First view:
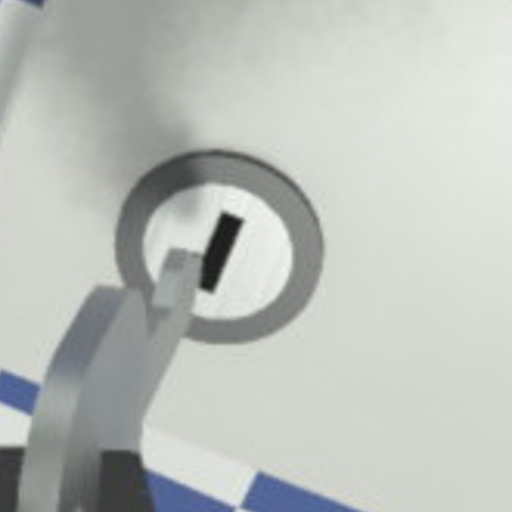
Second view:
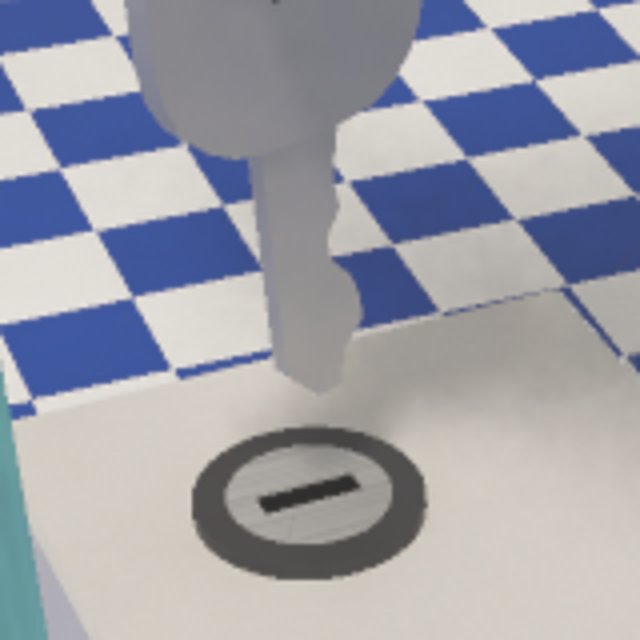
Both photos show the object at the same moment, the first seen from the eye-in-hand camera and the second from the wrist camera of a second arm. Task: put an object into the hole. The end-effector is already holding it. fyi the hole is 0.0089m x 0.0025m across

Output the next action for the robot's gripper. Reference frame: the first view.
Tilt the object's tail end 5.3° right, pivoting on its leading end. Turn it 16.9° clockwise, as seen from its tail end. Move the object 2 mm right and 3 mm away from the camera. Then guide it straight in.
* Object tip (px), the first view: [191, 263]
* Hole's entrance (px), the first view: [217, 252]
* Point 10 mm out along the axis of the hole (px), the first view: [204, 302]
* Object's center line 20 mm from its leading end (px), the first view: [136, 370]
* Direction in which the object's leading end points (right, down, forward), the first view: [0.24, -0.33, 0.91]
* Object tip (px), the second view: [323, 385]
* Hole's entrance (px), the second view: [309, 494]
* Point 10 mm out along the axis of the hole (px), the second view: [303, 397]
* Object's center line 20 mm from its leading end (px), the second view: [298, 167]
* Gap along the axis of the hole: 9 mm
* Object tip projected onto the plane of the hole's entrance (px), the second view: [327, 471]
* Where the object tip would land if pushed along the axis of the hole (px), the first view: [203, 220]
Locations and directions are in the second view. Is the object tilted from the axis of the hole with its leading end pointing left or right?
Right
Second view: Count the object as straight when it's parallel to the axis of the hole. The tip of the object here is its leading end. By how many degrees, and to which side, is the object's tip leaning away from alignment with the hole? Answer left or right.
3.1 degrees, right
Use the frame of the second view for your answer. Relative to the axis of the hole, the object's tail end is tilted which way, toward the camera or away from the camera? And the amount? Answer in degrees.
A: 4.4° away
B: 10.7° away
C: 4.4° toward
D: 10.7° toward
A
